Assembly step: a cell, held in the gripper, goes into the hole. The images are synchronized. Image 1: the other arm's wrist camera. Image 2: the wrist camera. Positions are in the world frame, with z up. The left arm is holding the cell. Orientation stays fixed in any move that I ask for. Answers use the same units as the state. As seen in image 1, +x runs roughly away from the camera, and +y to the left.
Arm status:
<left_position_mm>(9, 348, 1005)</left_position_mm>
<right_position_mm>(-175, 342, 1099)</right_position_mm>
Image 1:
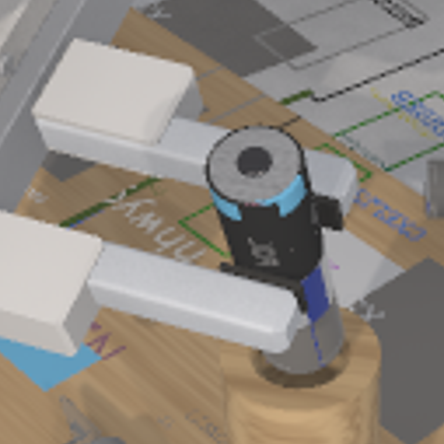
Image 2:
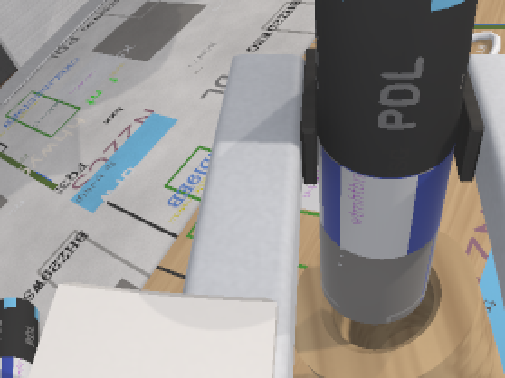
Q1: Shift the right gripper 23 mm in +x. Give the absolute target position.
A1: (-152, 342, 1099)

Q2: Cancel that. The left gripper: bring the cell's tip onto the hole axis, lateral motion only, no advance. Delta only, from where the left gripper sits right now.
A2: (1, 0, 0)
